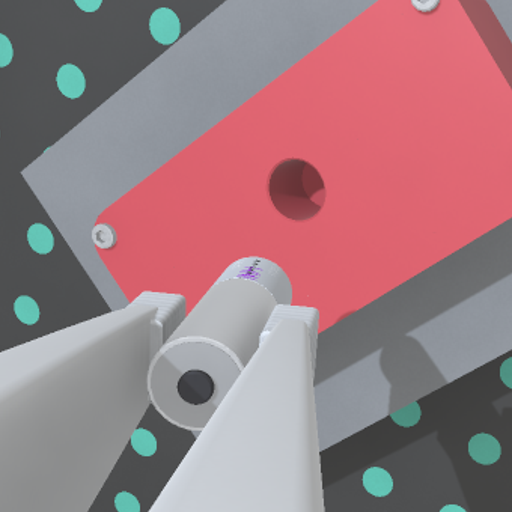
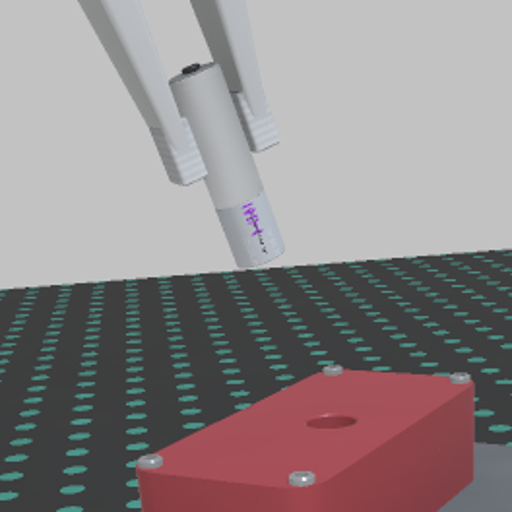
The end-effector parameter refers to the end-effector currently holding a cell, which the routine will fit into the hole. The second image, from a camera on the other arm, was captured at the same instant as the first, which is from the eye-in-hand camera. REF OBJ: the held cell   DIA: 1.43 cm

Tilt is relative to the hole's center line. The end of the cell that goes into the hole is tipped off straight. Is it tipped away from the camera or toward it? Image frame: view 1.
away
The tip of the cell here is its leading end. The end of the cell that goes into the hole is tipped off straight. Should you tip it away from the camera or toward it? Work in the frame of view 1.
toward
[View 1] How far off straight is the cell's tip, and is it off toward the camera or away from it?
16°, away from the camera
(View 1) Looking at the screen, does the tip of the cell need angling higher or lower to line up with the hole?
Lower
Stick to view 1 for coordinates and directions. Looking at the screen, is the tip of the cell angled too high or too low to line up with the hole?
Too high
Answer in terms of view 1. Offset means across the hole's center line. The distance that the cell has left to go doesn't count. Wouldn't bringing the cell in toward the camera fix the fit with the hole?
No
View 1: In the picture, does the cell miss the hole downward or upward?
It misses downward in the picture.
